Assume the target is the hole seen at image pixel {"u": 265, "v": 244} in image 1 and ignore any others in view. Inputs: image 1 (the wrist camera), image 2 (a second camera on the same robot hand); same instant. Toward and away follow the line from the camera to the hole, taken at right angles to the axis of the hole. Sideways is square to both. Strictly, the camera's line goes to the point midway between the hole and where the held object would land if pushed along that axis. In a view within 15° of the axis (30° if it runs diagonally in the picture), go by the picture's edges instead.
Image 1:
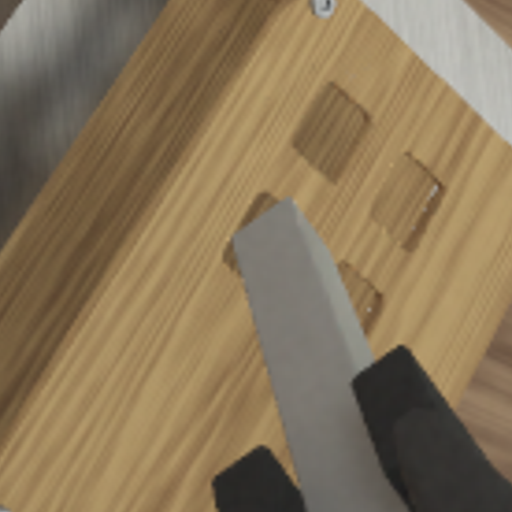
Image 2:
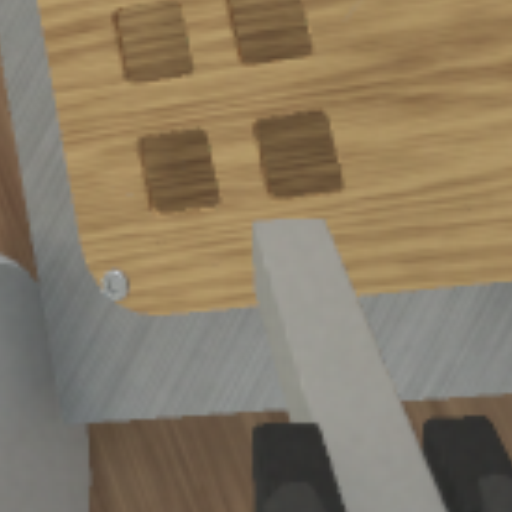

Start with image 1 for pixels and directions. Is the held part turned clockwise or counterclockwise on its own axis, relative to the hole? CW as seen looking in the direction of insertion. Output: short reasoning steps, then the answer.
Across its tip, its midline runs from (250, 268) to (311, 225)
Matched to the hole, that would run from (255, 274) to (305, 219)
So it's rolled about 12° clockwise
Answer: Clockwise
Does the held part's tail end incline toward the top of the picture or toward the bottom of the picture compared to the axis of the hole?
Down
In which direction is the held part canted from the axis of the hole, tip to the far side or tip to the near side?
Far side
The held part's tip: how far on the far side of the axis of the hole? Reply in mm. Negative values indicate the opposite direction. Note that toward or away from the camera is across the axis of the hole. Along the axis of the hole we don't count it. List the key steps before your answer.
Image 1: tip at (280, 246), hole at (265, 244)
Image 2: tip at (290, 256), hole at (297, 156)
Let g be the gap along the axis, d the offset away from image 1's camera, and s the offset downward in image 1
s ≈ -1.0 mm
In image 1 it looks 2.0 mm out along the axis: 0.65 g + 0.76 d = 2.0
In image 2 it looks 10.2 mm across the axis (down is positive): -0.93 d + 0.36 s = 10.2
Solving: g = 16.4 mm, d = -11.4 mm
Answer: -11.4
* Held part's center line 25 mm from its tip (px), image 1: (313, 342)
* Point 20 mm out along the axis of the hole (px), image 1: (342, 295)
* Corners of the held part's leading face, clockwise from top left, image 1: (228, 238), (289, 194), (332, 255), (272, 298)
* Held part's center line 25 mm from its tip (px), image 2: (322, 349)
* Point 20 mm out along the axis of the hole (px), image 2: (265, 182)
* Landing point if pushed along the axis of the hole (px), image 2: (314, 229)
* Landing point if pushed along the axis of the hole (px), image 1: (221, 208)
